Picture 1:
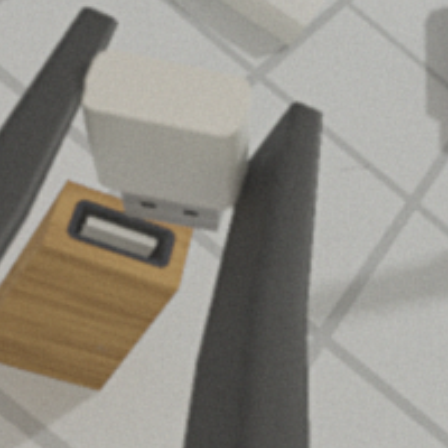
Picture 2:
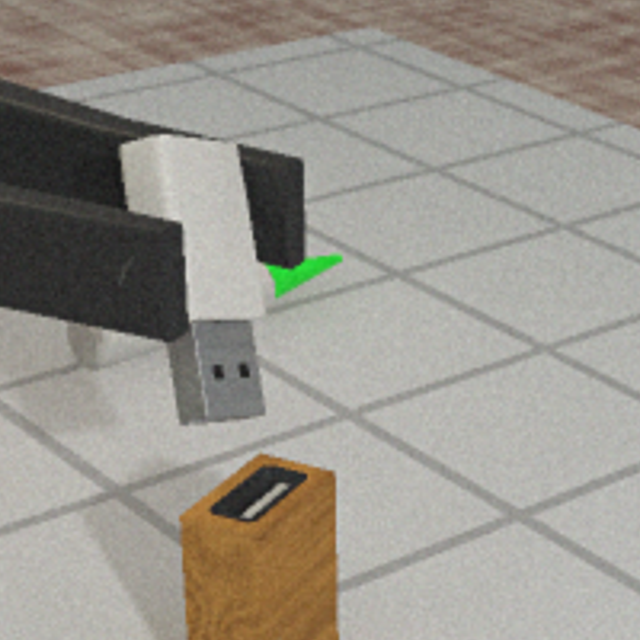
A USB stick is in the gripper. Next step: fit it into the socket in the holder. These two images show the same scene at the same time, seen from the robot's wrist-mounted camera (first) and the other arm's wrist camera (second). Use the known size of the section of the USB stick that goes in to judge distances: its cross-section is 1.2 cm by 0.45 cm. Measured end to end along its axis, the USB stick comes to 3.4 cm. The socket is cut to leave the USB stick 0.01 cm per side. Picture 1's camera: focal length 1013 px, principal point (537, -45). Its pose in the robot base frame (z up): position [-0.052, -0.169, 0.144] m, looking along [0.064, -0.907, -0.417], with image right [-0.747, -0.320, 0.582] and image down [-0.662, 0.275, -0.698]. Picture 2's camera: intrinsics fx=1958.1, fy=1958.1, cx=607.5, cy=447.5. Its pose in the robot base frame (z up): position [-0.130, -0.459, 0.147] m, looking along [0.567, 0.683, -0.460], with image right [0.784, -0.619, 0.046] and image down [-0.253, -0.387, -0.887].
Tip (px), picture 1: (176, 208)
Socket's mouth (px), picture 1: (123, 233)
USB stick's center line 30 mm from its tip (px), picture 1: (168, 109)
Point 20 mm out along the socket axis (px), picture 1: (186, 143)
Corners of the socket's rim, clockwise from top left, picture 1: (83, 205), (169, 235), (161, 262), (73, 232)
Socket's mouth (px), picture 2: (259, 493)
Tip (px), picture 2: (223, 420)
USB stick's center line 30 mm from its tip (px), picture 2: (184, 178)
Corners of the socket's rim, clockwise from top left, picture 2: (216, 510), (268, 468), (300, 476), (249, 518)
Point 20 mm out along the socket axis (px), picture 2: (253, 348)
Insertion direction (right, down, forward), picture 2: [-0.05, 0.89, 0.46]
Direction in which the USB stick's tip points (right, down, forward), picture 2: [0.16, 0.99, 0.00]
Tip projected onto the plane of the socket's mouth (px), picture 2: (227, 499)
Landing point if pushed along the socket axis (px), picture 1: (141, 256)
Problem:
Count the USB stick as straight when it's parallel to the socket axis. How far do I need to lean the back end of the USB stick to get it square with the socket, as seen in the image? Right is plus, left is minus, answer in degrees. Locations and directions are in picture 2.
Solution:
7°
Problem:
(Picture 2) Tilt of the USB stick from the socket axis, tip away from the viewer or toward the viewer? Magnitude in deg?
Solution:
Toward, 29°
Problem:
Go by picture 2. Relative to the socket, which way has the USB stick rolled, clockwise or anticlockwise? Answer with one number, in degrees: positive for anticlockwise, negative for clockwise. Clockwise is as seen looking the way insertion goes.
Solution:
-2
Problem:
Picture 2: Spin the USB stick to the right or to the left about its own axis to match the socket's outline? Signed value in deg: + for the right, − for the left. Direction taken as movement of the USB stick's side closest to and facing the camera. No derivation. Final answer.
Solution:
2
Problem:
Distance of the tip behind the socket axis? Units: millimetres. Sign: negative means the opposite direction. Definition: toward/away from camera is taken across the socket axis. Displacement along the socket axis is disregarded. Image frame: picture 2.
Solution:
-1.3
